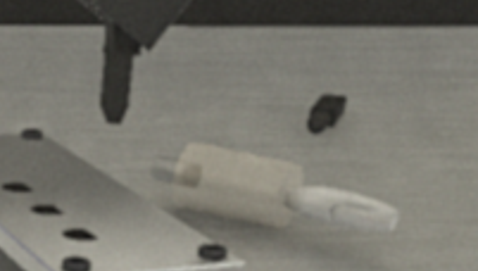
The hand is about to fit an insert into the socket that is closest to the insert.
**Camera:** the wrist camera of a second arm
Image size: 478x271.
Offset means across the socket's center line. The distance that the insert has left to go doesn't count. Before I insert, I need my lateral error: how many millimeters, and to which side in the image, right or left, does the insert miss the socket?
4.9 mm, right
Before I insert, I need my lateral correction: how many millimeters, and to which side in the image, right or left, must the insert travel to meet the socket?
4.9 mm, left
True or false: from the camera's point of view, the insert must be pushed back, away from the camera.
False
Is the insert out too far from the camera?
Yes
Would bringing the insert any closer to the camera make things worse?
No
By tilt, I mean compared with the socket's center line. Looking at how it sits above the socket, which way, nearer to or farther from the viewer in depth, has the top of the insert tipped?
Away from the viewer
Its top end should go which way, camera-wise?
Toward the camera.
